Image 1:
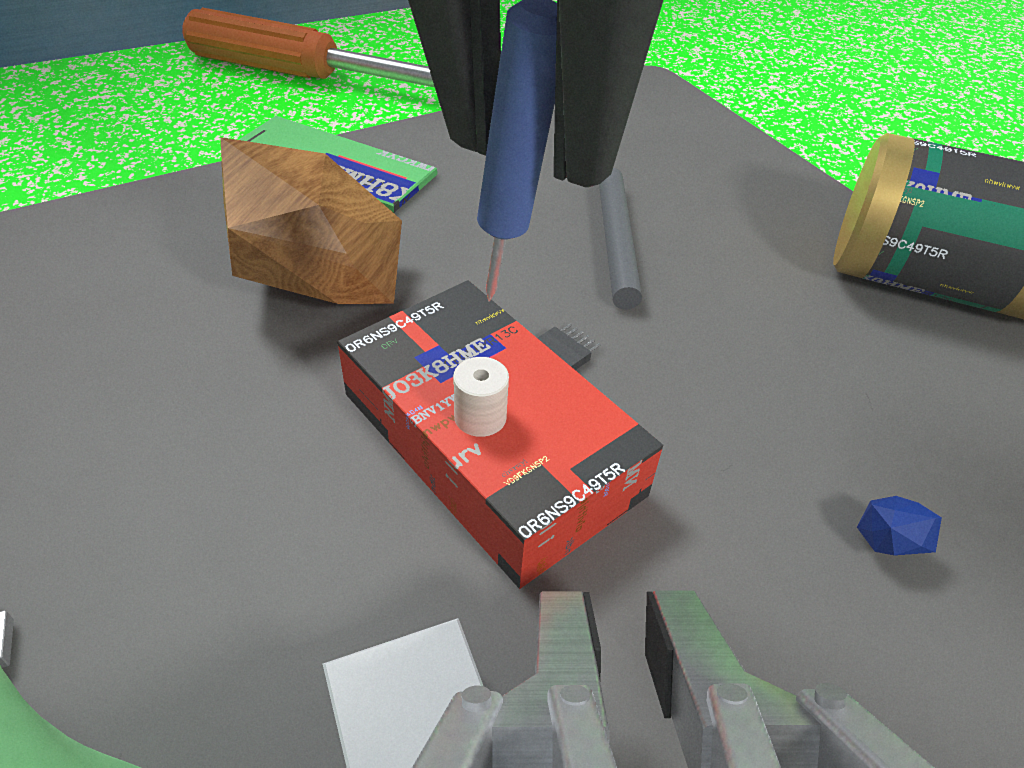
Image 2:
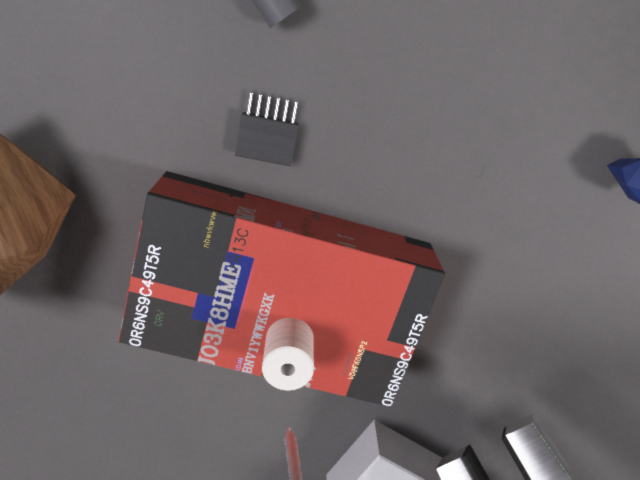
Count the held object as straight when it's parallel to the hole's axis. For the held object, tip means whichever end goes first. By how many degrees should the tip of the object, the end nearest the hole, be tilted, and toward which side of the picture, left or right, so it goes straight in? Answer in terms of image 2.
7° to the right
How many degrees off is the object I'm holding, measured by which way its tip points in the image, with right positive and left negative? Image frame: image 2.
-7°
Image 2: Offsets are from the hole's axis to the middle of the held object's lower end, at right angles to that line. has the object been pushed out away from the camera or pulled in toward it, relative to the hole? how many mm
pulled in toward the camera, 0.9 mm
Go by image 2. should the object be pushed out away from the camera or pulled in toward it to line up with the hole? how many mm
pushed out away from the camera, 0.9 mm
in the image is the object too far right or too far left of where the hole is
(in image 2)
too far right
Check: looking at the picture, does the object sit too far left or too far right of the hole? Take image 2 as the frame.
Too far right
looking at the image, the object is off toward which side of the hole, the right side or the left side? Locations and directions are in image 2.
the right side
